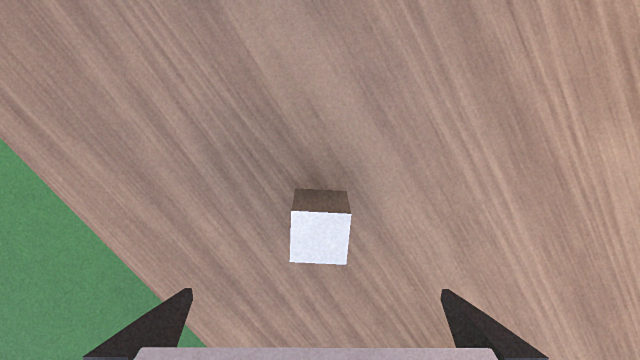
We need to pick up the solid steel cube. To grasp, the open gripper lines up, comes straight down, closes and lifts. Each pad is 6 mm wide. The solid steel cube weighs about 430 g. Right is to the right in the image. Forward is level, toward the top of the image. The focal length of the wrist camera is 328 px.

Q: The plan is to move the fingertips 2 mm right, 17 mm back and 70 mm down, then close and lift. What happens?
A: The fingers miss it, and close on air.

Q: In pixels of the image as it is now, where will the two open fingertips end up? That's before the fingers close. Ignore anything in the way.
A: [238, 239] and [401, 240]

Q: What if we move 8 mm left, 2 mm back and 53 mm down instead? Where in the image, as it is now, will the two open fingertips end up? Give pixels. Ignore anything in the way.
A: [212, 232] and [394, 233]

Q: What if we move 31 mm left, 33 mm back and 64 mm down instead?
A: [186, 267] and [349, 268]

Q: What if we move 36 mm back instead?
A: [203, 358] and [430, 359]
